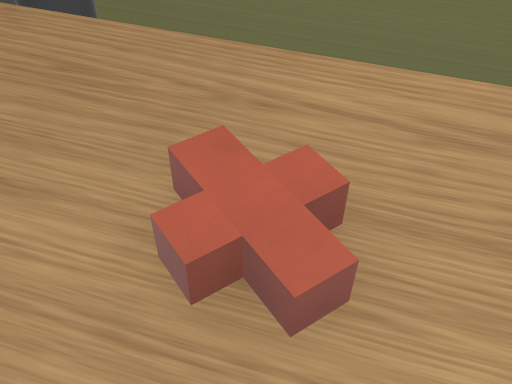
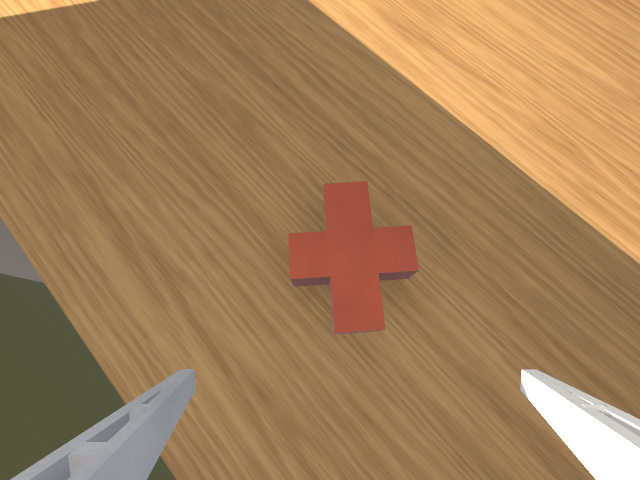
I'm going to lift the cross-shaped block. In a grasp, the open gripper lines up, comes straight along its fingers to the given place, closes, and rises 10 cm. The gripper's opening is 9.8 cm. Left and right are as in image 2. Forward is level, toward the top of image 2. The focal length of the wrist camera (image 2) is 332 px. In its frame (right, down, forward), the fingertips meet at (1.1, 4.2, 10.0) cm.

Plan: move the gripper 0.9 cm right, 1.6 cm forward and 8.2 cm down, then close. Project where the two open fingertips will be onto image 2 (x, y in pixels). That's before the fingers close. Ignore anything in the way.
(269, 332) and (447, 332)

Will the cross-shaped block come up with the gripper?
No.
